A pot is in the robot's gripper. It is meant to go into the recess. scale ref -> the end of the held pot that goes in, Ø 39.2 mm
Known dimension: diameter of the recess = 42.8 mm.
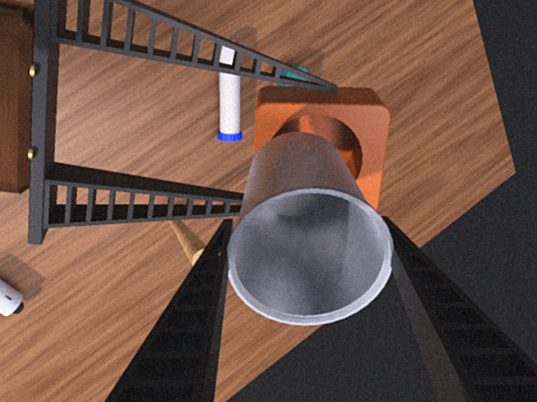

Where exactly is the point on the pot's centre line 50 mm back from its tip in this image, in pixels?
(307, 244)
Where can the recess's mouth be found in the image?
(313, 161)
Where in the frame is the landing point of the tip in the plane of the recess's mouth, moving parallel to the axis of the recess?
(295, 163)
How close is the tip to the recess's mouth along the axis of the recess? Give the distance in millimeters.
15 mm
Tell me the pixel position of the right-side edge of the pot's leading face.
(344, 167)
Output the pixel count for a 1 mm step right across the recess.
2.3
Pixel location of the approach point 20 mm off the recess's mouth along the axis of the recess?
(317, 180)
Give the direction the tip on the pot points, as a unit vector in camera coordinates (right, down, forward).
[0.00, -0.51, 0.86]
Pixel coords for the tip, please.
(297, 176)
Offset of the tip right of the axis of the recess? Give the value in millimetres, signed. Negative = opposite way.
-8
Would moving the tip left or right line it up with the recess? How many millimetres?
Right, 8 mm
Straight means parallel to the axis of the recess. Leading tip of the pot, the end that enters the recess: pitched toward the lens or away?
Toward the lens
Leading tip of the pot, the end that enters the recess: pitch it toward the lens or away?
Away
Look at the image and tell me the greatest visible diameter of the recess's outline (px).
98 px
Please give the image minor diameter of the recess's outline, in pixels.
89 px
